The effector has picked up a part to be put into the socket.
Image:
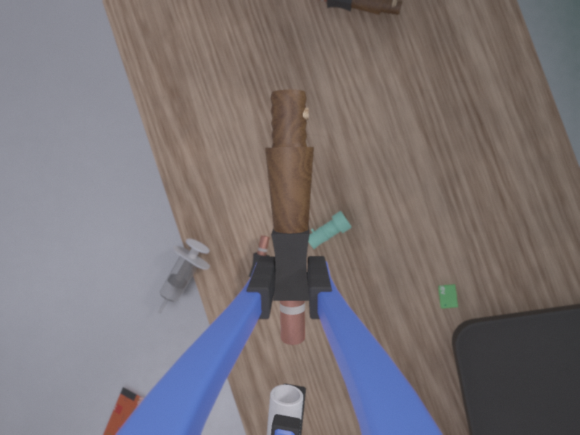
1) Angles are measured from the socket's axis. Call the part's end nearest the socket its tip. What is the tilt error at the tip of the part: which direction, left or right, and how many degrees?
Right, 6°
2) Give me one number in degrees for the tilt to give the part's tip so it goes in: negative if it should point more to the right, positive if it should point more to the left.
+6°
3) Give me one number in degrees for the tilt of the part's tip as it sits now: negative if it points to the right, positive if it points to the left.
-6°
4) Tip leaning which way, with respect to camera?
Away from the camera.
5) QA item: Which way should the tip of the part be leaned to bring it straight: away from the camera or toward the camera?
The tip should be leaned 4° toward the camera.
